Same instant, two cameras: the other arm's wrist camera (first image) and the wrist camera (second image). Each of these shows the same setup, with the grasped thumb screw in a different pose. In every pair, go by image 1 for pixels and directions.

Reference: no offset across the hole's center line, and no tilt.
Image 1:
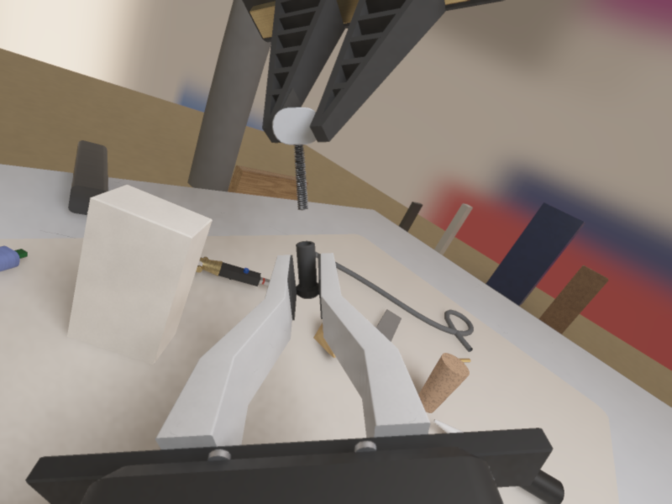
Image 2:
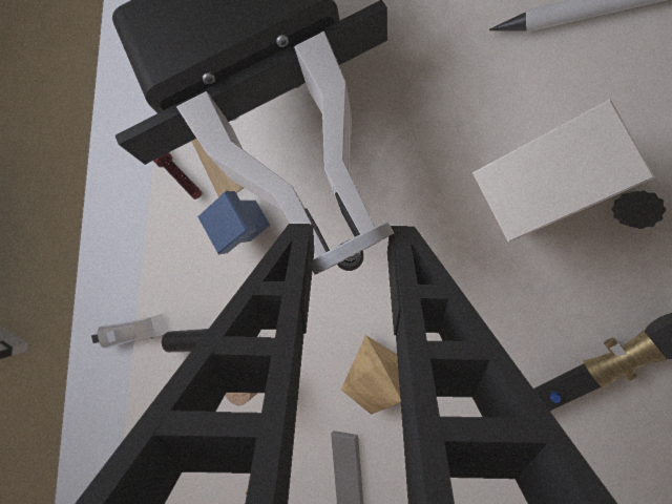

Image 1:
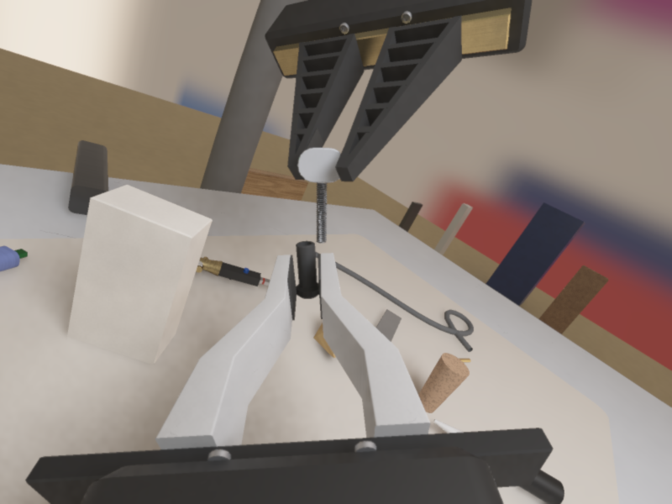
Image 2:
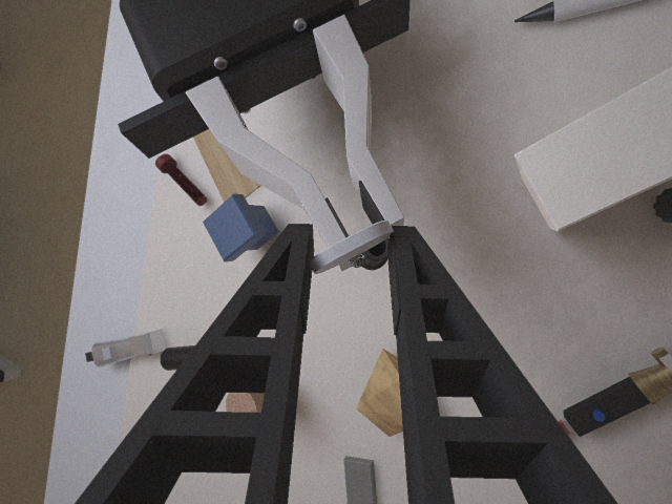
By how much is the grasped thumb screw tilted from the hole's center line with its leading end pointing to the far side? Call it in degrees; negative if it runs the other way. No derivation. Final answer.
+2.1

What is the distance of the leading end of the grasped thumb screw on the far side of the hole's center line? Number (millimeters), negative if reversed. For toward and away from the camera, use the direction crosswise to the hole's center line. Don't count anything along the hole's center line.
0

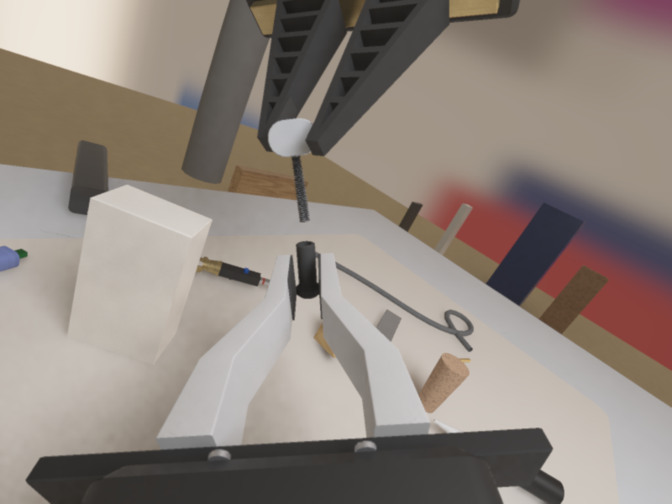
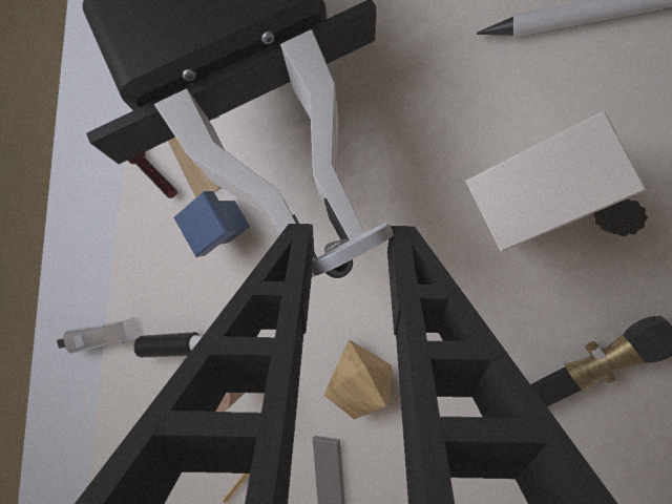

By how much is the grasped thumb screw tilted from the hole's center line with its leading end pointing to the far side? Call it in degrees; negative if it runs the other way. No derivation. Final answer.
-3.7

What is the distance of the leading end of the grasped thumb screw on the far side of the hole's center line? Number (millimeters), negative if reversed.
-5
